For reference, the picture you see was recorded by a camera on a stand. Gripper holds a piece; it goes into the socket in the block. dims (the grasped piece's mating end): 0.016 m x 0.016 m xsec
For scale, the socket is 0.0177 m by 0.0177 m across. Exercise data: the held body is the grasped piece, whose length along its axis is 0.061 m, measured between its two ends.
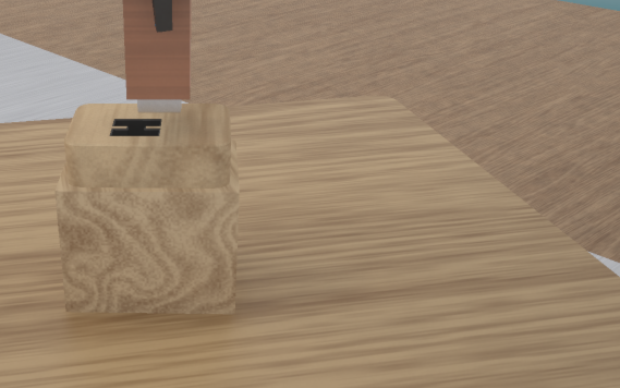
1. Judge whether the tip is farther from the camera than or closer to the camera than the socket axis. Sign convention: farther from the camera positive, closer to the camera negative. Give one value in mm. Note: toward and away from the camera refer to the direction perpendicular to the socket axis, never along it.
-2.4

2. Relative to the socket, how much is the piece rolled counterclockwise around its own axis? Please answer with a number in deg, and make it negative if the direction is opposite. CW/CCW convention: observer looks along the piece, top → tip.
1

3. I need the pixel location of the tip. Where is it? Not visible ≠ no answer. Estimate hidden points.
x=160, y=105

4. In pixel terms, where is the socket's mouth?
x=136, y=127

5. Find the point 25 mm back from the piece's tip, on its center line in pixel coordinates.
x=159, y=38

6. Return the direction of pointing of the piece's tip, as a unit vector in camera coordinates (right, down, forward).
[0.01, 0.85, 0.53]

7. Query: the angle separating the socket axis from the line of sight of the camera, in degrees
70 degrees

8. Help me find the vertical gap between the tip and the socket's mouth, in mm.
9.1 mm

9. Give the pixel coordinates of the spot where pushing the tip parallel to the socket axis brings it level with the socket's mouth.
x=160, y=129

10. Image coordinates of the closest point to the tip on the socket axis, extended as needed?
x=135, y=104

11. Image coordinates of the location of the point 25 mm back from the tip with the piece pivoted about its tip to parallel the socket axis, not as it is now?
x=159, y=38
